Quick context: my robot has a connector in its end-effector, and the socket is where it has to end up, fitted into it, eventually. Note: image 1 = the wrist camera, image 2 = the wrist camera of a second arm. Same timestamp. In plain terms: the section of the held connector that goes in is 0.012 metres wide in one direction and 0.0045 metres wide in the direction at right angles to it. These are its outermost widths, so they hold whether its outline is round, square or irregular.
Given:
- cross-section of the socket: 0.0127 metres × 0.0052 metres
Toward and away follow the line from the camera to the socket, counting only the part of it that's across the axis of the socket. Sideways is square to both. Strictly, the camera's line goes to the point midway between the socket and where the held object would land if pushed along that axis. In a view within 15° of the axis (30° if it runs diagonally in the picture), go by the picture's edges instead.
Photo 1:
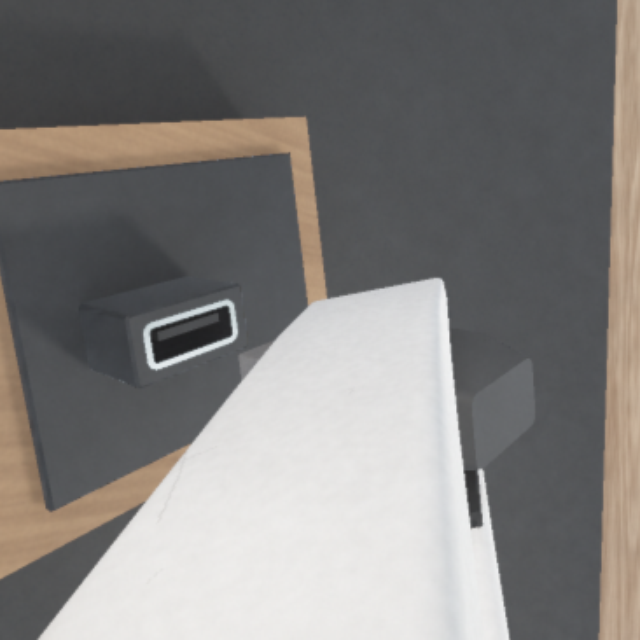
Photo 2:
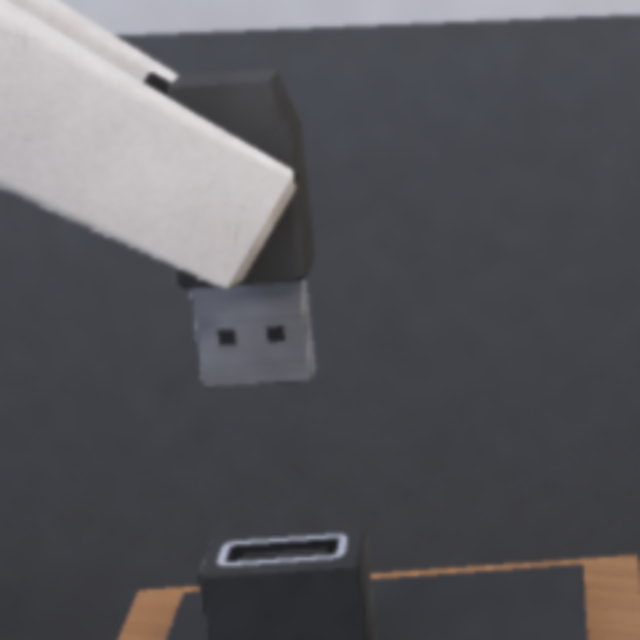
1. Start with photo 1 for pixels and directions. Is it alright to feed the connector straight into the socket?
Yes. It's lined up and straight, so slide it straight in.

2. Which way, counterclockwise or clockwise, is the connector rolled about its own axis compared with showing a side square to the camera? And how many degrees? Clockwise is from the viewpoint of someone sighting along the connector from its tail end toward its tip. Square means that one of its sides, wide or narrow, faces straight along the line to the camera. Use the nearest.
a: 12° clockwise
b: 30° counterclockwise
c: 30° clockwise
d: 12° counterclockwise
b

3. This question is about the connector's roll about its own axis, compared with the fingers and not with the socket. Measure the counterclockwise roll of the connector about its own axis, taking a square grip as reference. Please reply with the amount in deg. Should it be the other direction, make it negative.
-12
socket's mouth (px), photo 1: [193, 333]
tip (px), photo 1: [280, 355]
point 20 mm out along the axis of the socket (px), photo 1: [278, 354]
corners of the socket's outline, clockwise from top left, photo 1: [148, 329], [228, 304], [233, 336], [154, 364]
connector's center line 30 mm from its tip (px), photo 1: [476, 403]
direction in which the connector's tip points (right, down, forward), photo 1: [-0.80, -0.02, 0.60]
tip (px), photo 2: [259, 378]
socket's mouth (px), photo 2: [283, 550]
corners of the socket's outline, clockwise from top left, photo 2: [230, 545], [340, 537], [336, 555], [224, 563]
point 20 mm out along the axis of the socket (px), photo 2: [262, 383]
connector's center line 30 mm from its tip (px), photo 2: [227, 110]
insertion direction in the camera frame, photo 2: [0.07, 0.94, 0.34]
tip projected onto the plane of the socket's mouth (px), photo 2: [281, 550]
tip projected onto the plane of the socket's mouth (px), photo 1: [192, 332]
